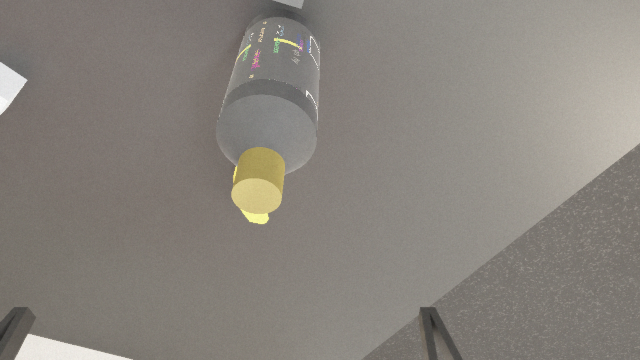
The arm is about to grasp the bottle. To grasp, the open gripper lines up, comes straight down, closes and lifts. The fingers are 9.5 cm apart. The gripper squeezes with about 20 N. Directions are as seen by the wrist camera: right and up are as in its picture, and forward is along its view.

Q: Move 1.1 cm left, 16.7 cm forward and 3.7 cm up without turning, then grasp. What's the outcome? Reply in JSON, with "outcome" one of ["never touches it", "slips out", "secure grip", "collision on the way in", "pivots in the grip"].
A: {"outcome": "secure grip"}

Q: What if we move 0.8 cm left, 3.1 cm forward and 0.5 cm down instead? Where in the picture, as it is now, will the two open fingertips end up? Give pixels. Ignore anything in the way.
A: (68, 298) and (372, 298)

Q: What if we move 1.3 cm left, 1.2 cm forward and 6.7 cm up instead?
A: (11, 53) and (359, 47)

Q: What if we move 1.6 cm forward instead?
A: (67, 296) and (406, 295)
